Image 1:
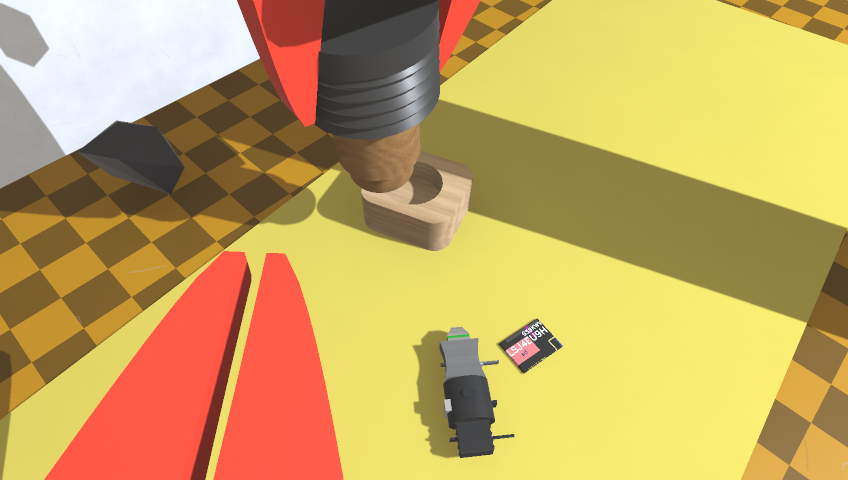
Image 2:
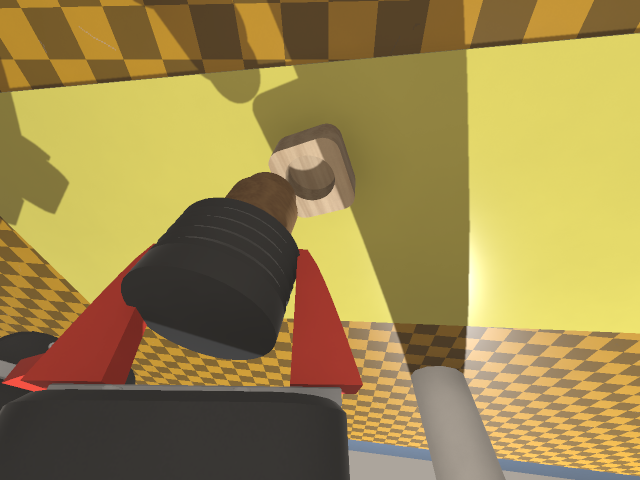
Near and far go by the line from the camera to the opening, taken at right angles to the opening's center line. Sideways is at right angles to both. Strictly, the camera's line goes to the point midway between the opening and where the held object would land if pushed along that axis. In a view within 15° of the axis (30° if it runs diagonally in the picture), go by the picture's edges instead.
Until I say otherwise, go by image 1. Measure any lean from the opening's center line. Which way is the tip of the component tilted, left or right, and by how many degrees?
Right, 3 degrees

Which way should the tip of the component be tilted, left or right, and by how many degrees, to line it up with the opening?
Left, 3 degrees

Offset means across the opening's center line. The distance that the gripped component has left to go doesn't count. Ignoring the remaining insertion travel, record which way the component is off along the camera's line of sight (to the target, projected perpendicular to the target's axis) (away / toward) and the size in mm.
Toward, 12.7 mm

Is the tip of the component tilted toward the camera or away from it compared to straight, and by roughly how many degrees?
Away from the camera, 2°

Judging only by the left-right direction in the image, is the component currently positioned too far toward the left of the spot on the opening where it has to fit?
Yes

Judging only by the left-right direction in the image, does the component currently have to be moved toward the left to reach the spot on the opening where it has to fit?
No

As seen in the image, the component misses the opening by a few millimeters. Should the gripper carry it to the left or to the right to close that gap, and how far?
To the right, 15.5 mm
